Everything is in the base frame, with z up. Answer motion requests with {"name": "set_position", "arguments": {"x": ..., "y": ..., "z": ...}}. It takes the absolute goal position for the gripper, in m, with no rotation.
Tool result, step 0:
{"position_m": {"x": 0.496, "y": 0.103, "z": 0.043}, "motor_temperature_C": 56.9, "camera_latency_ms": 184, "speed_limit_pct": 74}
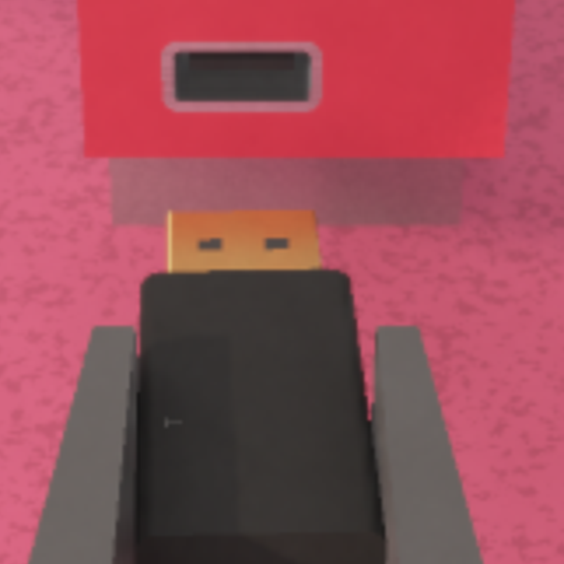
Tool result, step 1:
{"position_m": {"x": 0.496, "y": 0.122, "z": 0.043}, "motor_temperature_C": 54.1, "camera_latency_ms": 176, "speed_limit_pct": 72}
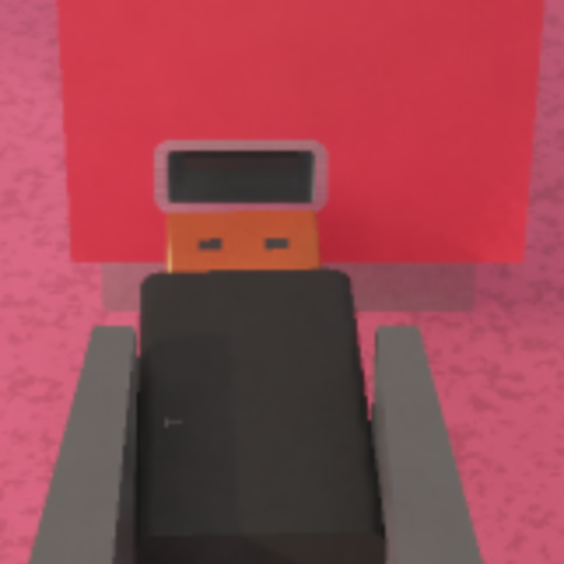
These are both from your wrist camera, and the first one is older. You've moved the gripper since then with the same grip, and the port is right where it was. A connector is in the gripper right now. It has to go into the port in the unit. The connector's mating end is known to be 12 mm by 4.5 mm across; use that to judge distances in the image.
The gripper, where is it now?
{"x": 0.496, "y": 0.122, "z": 0.043}
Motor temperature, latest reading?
54.1 C
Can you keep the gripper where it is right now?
{"name": "set_position", "arguments": {"x": 0.496, "y": 0.122, "z": 0.043}}
